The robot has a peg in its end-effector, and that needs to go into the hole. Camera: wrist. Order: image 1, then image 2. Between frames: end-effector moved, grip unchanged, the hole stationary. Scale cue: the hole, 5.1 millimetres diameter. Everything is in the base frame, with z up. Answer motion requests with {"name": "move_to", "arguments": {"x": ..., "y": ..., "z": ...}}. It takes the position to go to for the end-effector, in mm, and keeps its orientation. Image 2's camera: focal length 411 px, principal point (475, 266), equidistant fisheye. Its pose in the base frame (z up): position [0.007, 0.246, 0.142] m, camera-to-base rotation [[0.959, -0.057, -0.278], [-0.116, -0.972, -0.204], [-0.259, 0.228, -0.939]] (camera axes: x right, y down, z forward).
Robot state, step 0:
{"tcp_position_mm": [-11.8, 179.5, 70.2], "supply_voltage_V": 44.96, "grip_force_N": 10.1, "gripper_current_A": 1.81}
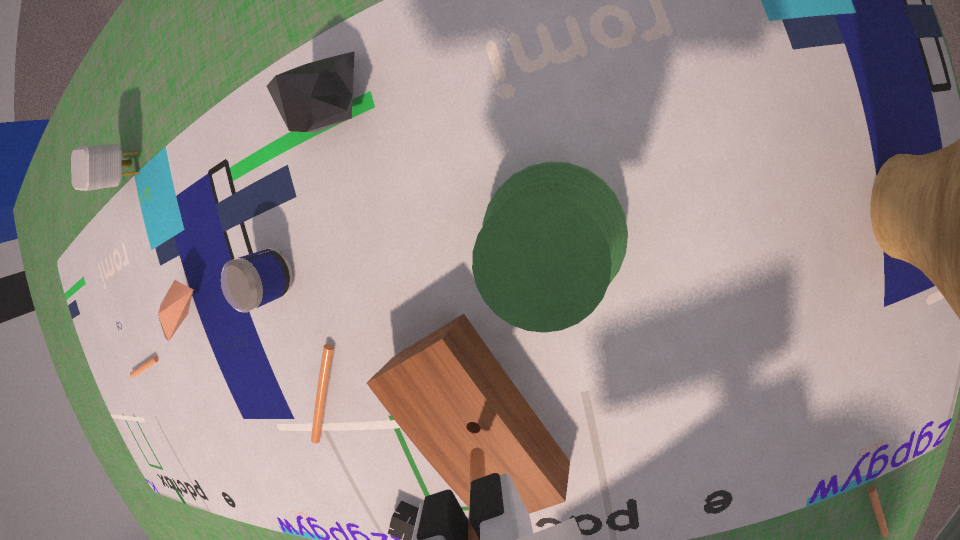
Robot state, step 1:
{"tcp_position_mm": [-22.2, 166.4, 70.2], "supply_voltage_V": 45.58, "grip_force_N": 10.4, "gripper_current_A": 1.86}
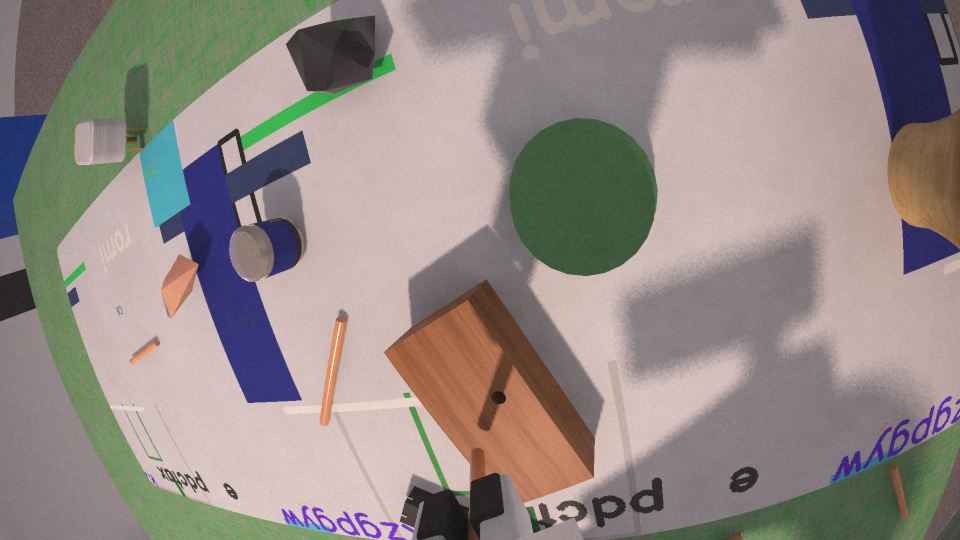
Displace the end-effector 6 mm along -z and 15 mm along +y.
{"name": "move_to", "arguments": {"x": -22.2, "y": 181.4, "z": 64.2}}

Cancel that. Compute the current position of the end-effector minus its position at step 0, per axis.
[-10.4, -13.1, 0.0]
